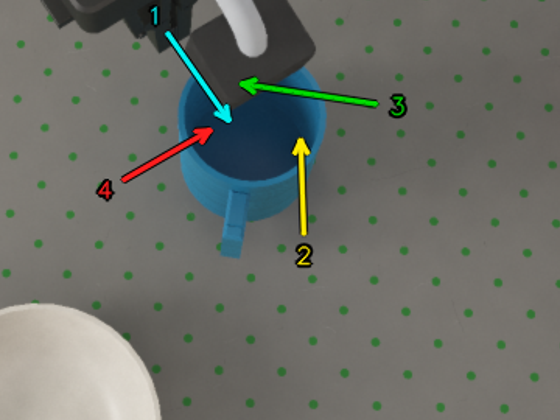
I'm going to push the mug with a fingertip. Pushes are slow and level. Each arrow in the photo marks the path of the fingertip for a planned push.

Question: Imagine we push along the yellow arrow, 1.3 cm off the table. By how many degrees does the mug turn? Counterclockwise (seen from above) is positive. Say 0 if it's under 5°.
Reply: 35

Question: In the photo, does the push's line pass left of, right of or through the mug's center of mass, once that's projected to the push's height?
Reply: Right of it

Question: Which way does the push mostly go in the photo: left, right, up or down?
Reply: up
